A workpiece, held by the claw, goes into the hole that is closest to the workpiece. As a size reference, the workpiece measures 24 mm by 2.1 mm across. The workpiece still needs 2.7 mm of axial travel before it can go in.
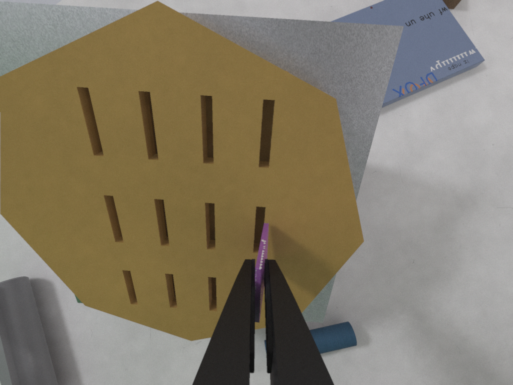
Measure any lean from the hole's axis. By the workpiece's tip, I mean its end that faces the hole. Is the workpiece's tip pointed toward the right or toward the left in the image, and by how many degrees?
Toward the right, 4°
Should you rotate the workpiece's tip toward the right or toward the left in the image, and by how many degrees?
Toward the left, 4°
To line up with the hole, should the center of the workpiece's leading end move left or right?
left
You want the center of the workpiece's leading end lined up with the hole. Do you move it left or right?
left
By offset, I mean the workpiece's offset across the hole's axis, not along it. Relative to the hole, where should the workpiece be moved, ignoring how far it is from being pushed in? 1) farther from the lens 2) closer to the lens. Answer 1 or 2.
2
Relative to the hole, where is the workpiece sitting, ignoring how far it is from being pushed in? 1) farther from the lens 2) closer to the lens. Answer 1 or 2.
1
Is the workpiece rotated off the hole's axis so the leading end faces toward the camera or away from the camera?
away
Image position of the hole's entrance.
(259, 231)
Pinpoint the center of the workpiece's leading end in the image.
(265, 245)
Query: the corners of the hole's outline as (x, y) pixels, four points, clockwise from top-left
(256, 206), (265, 207), (261, 253), (253, 252)
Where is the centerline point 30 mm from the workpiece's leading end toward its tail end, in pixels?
(258, 292)
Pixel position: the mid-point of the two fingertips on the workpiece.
(259, 268)
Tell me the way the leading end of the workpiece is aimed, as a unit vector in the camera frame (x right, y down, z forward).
[0.12, -0.36, 0.93]
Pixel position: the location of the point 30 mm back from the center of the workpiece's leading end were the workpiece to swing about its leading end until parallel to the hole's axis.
(264, 299)
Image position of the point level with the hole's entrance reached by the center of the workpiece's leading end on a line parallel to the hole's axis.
(265, 242)
